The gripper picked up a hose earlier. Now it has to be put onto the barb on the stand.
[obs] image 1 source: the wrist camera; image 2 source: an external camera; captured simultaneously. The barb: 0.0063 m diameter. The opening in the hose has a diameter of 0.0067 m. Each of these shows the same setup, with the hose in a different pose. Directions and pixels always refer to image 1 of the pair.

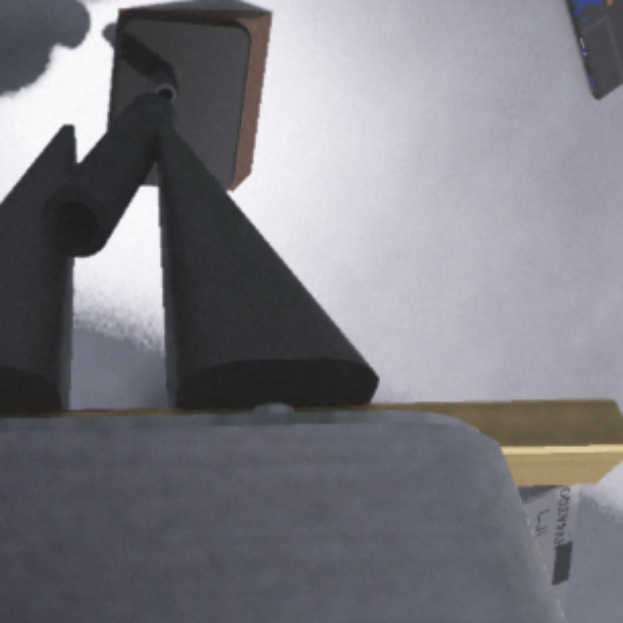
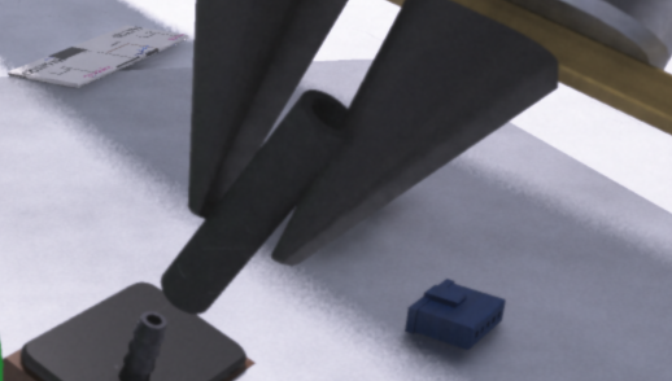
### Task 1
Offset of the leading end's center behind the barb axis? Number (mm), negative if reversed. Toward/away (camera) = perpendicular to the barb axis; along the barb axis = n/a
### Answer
1.3
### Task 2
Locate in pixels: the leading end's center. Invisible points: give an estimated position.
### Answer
x=151, y=117
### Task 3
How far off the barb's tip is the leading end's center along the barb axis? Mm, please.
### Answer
7.8 mm

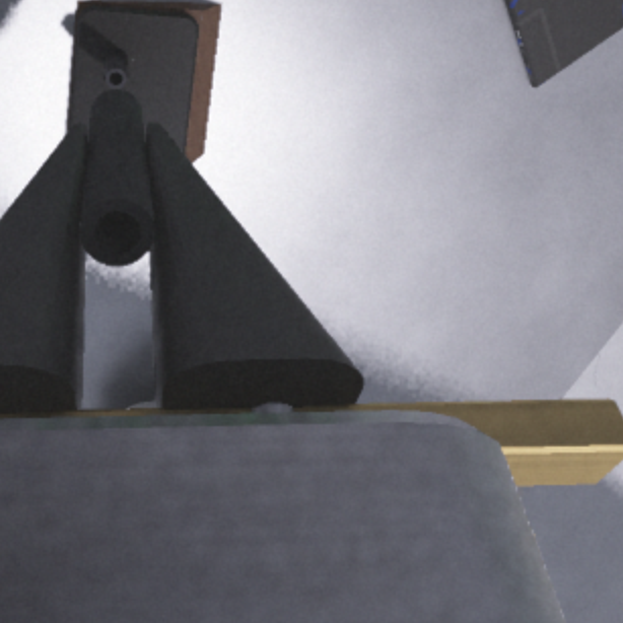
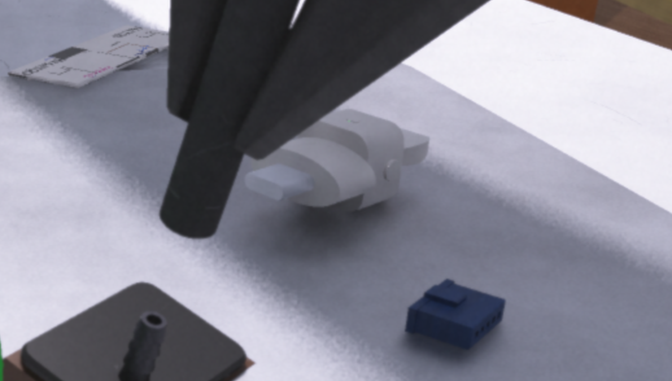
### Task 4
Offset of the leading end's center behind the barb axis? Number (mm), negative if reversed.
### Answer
0.0
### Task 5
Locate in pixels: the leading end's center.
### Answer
x=116, y=113
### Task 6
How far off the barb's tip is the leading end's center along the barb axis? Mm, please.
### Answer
22.4 mm

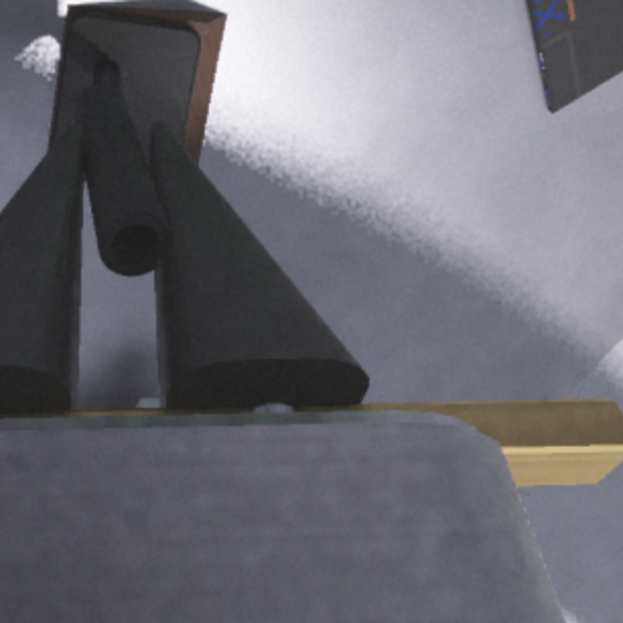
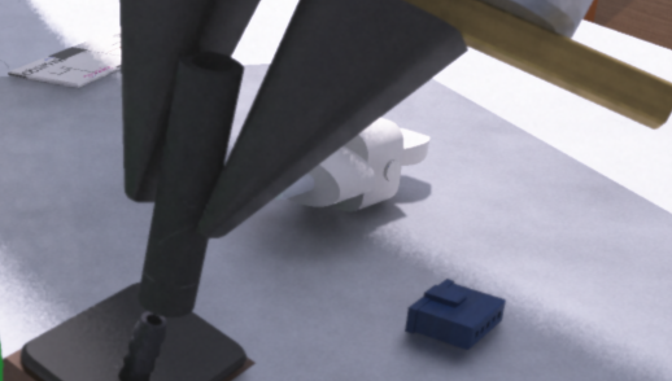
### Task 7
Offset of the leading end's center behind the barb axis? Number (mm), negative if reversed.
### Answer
-0.2
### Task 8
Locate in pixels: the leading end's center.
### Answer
x=100, y=107
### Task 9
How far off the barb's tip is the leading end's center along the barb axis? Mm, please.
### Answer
5.1 mm

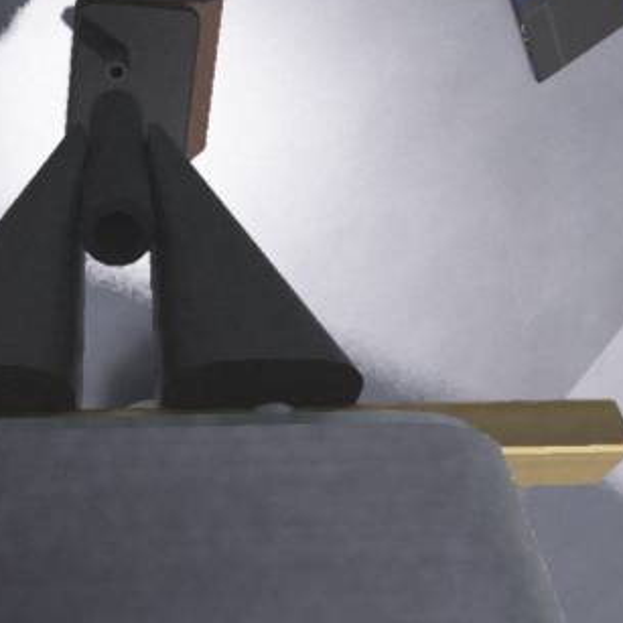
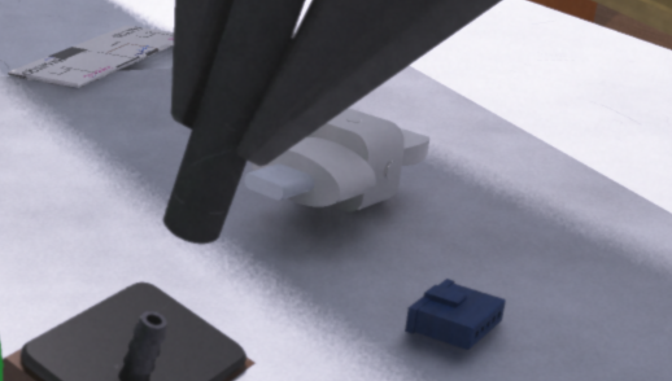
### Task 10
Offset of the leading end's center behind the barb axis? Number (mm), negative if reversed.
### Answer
2.2
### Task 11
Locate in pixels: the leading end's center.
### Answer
x=116, y=113
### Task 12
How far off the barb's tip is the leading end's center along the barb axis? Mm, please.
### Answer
20.4 mm
